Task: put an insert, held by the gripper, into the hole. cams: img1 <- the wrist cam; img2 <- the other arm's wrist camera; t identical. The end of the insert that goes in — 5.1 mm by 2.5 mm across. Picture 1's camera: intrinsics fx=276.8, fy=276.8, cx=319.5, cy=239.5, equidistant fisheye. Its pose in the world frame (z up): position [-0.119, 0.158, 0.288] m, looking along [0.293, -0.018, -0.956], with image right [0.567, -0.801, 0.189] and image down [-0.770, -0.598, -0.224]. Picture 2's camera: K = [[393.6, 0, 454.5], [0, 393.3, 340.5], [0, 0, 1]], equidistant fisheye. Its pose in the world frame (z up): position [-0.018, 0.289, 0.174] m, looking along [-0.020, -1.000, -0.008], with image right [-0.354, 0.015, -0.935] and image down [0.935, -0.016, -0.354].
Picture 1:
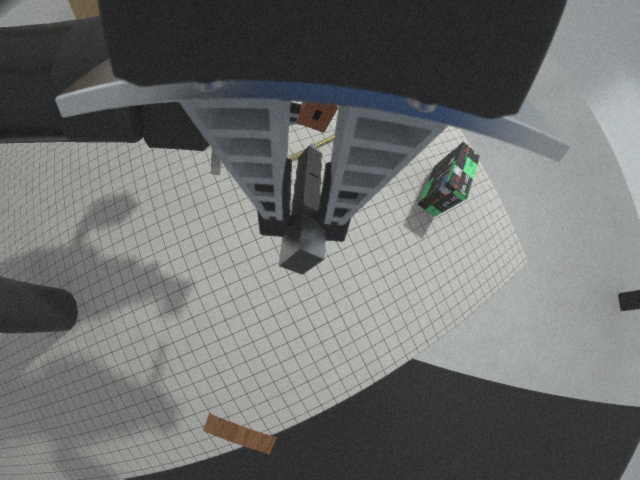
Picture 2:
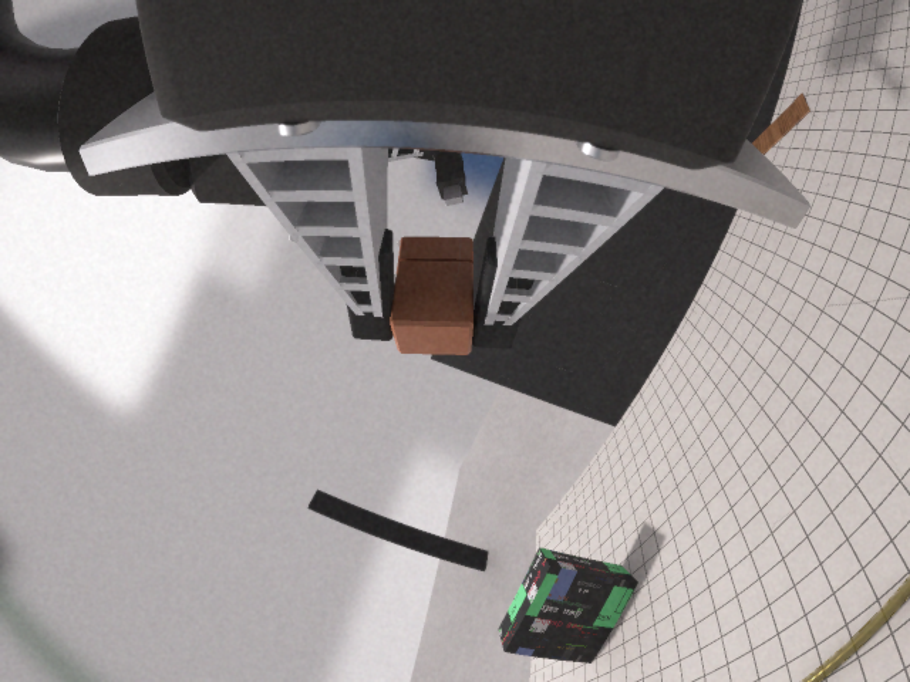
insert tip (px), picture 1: [310, 148]
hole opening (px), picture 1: [317, 115]
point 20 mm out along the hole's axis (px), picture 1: [313, 140]
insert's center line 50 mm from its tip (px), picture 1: [302, 243]
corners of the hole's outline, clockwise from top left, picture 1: [316, 109], [322, 111], [317, 120], [311, 118]
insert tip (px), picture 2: [453, 201]
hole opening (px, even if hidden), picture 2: [437, 256]
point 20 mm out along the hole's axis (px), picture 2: [440, 203]
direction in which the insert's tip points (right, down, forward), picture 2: [0.07, 0.88, -0.46]
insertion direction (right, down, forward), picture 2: [-0.02, 0.88, -0.47]
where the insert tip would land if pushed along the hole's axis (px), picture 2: [451, 257]
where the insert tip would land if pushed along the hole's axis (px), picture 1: [314, 120]
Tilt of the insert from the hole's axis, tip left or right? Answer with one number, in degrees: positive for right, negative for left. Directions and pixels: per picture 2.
5
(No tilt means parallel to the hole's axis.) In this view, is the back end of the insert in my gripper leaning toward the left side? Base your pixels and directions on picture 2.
Yes
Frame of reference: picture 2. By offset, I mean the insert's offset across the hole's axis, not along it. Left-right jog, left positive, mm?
3.6 mm
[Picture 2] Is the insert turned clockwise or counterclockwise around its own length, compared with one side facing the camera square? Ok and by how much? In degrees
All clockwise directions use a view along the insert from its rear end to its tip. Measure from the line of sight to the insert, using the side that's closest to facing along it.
clockwise, 9°
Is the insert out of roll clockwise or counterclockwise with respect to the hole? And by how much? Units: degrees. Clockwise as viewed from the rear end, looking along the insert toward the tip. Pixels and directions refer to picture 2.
clockwise, 13°
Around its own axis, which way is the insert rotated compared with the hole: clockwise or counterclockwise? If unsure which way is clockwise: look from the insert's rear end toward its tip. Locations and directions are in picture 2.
clockwise
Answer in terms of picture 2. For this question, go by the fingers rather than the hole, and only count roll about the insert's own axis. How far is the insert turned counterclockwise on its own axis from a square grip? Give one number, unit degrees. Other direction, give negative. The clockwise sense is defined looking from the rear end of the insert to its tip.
-30
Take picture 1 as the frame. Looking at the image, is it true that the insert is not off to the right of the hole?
Yes
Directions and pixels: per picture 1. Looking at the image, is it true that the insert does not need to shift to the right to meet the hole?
No
